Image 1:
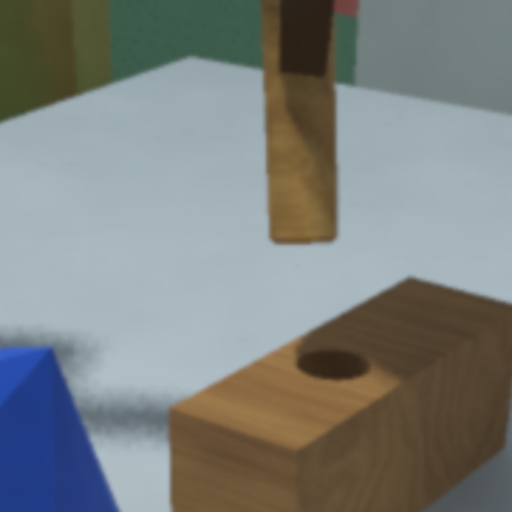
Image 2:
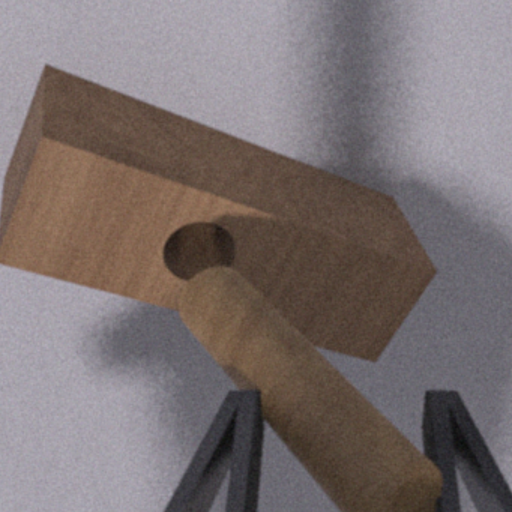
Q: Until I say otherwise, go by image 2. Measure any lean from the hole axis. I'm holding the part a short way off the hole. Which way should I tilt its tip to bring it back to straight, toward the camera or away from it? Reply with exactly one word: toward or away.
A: toward
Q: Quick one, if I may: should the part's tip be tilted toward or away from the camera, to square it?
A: Toward
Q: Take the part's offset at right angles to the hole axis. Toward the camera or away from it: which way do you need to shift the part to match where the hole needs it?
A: Away
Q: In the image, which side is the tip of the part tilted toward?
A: Left
